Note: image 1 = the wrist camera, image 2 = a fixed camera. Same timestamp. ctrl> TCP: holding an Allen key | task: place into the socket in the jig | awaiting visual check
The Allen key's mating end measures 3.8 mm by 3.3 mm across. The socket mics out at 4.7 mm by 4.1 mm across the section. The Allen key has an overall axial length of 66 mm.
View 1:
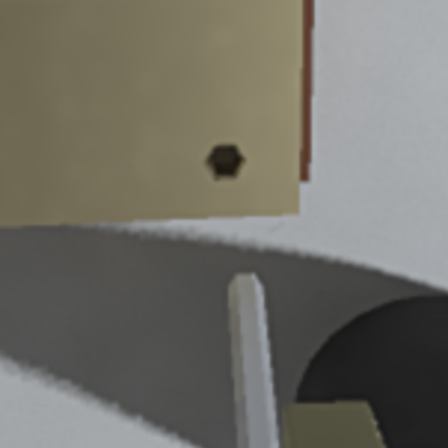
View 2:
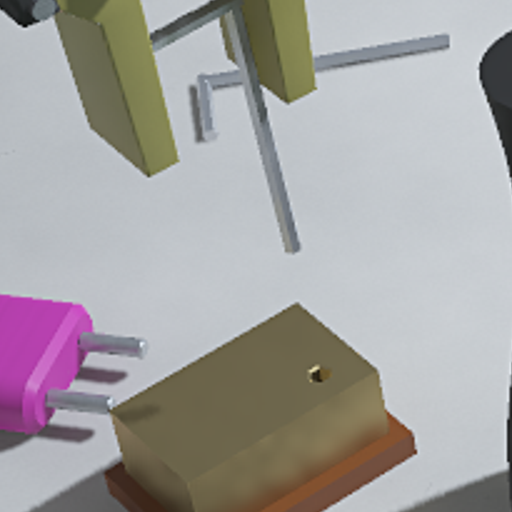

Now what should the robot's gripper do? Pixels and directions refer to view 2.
It's lined up and straight, so guide it straight in.
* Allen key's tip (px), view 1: x=245, y=286
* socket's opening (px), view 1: x=224, y=162
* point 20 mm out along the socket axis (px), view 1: x=235, y=229
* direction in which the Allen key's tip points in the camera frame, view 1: [0.00, -0.54, 0.84]
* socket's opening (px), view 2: x=319, y=373
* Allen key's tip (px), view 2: x=293, y=249
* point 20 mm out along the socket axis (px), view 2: x=305, y=303
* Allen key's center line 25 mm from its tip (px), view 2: x=269, y=156
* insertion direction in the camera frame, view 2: [0.07, 0.72, 0.69]
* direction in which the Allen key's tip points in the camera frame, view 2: [0.10, 0.70, 0.70]
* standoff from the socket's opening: 35.0 mm
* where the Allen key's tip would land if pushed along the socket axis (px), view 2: x=319, y=373
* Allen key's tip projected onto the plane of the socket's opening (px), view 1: x=224, y=161

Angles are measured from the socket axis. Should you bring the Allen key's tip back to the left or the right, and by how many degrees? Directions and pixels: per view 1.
The left, 2°
